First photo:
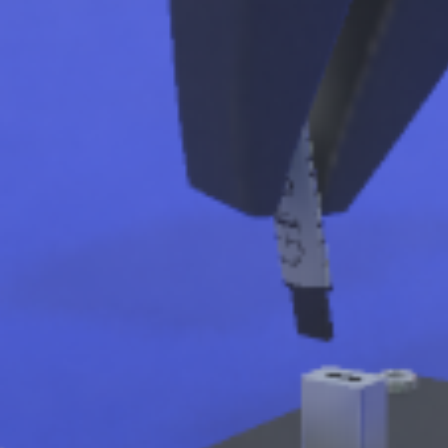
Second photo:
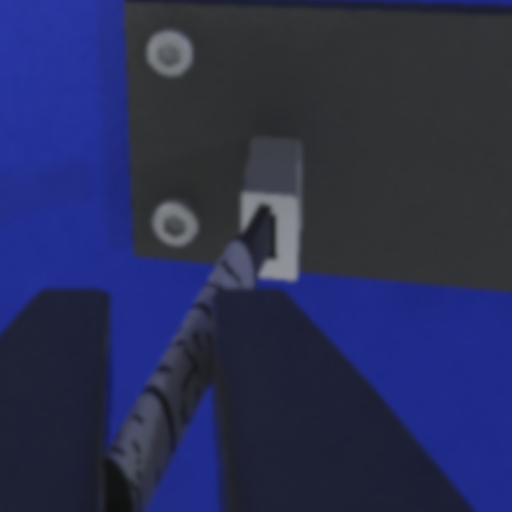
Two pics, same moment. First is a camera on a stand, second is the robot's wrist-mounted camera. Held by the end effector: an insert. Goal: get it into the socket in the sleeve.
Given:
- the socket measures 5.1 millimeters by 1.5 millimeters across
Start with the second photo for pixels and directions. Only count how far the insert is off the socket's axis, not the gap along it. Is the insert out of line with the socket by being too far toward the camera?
Yes
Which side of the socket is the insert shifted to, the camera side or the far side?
The camera side, 4.0 mm.
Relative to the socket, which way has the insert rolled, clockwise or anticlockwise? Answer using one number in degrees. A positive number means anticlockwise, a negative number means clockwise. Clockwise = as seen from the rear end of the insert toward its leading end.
-2
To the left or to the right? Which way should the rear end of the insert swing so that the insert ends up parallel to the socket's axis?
Right
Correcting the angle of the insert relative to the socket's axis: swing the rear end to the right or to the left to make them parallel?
Right
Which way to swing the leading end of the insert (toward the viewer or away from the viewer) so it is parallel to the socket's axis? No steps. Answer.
Away
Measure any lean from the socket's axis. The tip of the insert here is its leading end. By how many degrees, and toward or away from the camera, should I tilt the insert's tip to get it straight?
4 degrees, away from the camera.
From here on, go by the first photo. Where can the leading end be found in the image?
[315, 336]
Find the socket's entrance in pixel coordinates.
[343, 376]
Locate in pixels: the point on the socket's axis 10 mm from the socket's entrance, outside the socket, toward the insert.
[341, 298]
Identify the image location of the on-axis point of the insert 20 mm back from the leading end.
[293, 192]
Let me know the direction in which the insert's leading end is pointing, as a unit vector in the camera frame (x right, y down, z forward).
[0.05, 0.90, 0.43]
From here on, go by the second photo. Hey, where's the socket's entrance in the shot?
[269, 236]
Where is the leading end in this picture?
[265, 226]
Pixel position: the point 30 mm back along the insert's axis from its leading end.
[122, 490]
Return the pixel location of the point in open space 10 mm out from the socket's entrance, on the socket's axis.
[261, 301]
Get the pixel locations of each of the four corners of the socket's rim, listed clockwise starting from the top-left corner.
[261, 212], [276, 213], [277, 260], [262, 259]
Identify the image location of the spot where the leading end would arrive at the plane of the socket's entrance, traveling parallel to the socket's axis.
[269, 199]
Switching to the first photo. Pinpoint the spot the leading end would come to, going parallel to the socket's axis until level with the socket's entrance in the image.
[316, 372]
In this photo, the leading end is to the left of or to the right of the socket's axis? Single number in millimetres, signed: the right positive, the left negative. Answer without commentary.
-3.2
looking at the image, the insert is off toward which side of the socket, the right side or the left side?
the left side
